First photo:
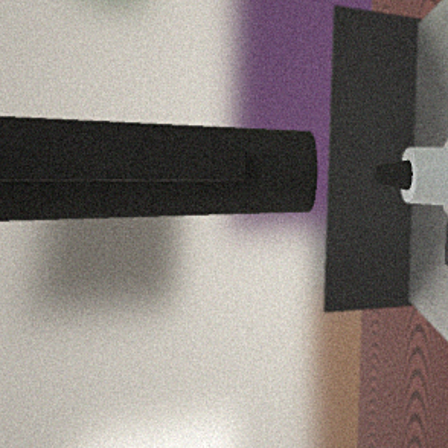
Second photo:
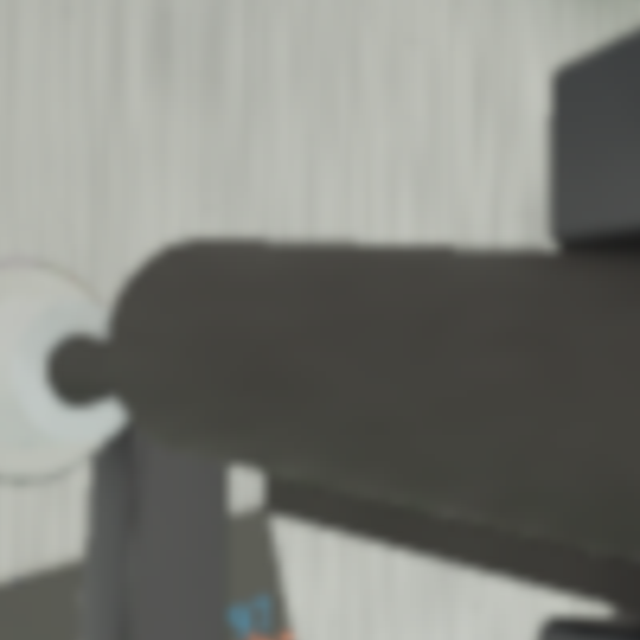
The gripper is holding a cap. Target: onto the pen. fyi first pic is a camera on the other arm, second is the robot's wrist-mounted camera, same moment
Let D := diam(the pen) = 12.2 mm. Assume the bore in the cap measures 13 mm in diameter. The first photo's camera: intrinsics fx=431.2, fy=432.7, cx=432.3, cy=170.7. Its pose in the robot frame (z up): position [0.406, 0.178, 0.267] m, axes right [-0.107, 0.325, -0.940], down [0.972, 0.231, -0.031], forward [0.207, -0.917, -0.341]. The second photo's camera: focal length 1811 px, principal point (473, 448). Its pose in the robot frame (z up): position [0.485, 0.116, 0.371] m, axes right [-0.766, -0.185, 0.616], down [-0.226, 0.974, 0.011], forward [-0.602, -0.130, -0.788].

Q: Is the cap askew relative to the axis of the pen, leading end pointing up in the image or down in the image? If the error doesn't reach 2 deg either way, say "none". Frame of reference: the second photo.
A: up
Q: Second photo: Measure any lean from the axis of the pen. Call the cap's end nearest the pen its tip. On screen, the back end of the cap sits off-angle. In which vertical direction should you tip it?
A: Up
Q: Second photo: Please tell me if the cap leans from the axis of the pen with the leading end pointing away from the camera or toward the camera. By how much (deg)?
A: away, 1.4 deg
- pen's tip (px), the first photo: (375, 174)
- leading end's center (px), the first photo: (310, 171)
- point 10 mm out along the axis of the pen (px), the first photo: (322, 172)
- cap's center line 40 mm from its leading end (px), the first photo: (33, 169)
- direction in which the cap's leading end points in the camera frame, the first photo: [0.90, 0.01, 0.43]
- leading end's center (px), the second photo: (203, 346)
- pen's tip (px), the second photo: (120, 370)
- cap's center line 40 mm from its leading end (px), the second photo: (572, 396)
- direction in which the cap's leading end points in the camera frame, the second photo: [-0.60, -0.11, 0.80]
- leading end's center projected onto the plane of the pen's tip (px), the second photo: (122, 350)
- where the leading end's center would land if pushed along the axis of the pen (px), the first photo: (373, 173)
